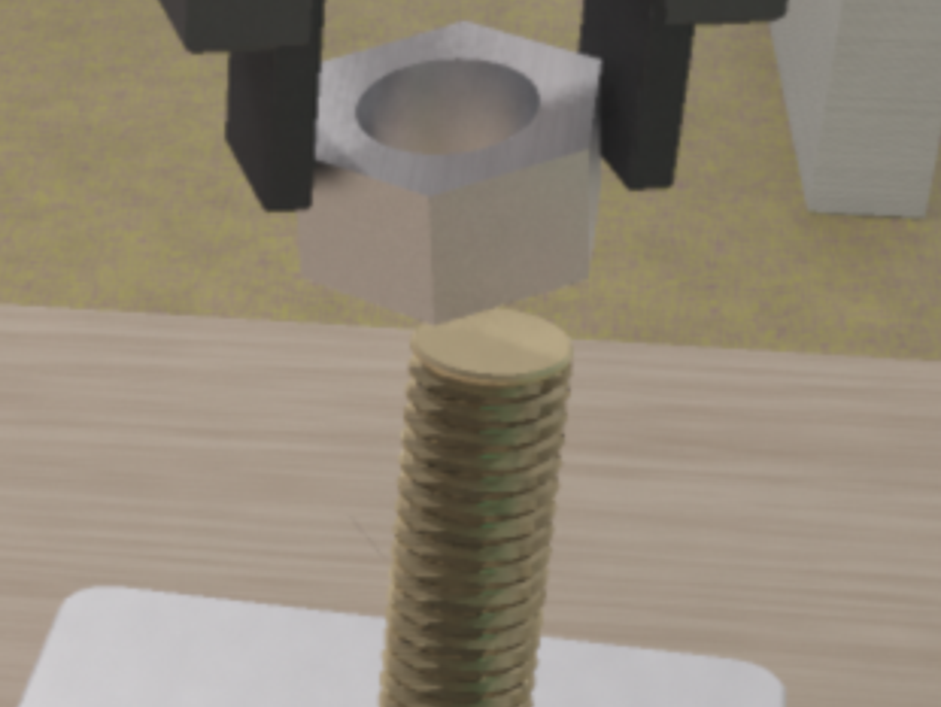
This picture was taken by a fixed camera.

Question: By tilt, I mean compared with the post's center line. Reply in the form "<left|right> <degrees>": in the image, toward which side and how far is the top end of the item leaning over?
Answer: left 6

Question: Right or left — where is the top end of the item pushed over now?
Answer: It is pushed over to the left.

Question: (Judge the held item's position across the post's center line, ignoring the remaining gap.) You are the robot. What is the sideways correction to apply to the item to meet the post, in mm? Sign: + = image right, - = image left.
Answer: +5.9 mm

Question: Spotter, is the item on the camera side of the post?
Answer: Yes

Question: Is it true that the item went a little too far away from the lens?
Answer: No

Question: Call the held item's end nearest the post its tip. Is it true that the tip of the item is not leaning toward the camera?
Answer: Yes
